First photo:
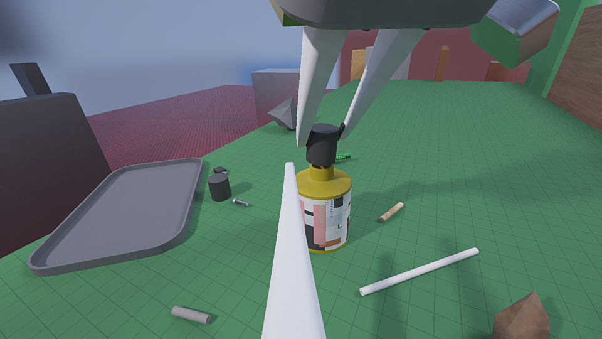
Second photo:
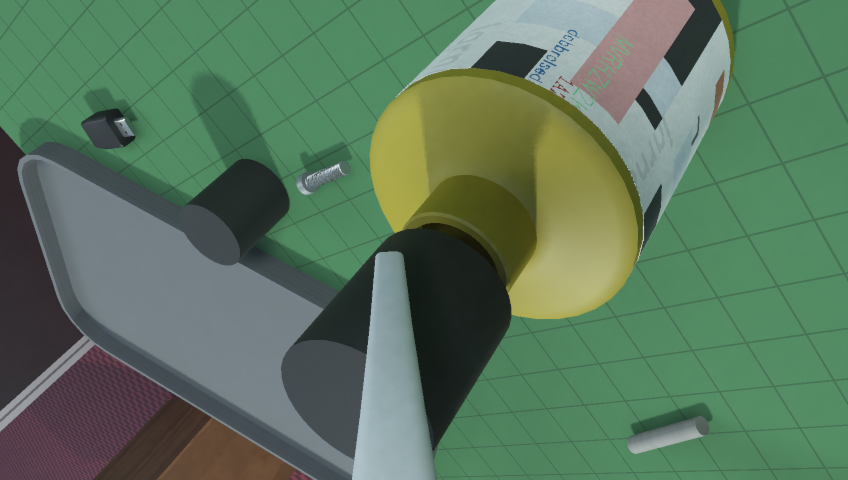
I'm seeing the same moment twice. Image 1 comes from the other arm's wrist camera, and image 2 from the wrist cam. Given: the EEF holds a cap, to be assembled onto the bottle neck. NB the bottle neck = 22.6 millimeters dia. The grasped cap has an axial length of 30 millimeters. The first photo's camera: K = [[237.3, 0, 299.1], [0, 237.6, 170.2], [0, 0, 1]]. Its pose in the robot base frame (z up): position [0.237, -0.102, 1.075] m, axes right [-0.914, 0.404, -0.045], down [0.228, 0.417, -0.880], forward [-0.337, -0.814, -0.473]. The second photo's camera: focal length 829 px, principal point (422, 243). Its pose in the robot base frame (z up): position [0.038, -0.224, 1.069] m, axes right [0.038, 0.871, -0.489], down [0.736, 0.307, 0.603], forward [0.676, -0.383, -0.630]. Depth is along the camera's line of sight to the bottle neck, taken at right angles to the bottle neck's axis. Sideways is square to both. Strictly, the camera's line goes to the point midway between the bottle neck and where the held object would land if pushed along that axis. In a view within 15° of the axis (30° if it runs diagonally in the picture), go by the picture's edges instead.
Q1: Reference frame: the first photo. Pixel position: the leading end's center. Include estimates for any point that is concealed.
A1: (320, 159)
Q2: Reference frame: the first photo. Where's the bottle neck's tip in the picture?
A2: (321, 164)
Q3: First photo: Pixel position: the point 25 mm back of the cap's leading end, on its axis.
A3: (322, 133)
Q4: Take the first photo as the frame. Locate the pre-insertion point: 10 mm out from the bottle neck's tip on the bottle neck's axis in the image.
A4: (321, 154)
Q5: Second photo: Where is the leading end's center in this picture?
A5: (441, 291)
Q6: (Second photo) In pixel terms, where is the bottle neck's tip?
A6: (452, 263)
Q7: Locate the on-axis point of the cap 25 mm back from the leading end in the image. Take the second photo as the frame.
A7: (371, 386)
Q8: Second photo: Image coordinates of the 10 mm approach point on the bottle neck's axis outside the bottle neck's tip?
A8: (425, 299)
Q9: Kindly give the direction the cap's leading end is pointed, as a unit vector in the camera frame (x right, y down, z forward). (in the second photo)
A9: [0.46, -0.56, 0.69]
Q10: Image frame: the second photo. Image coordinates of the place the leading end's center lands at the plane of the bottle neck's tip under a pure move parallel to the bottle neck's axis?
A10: (456, 271)
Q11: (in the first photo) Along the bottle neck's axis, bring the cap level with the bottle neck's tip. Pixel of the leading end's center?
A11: (320, 165)
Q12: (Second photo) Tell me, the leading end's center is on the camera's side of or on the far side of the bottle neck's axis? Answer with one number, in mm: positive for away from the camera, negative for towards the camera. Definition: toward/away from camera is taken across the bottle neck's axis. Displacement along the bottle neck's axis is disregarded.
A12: 1.0
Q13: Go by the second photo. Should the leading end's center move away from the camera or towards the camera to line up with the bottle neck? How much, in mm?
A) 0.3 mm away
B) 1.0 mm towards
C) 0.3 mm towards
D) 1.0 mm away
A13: B
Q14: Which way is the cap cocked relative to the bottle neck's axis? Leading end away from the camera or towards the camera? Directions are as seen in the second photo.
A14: away
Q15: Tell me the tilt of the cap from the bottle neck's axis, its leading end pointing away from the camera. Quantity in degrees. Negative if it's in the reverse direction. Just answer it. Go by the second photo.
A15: 4
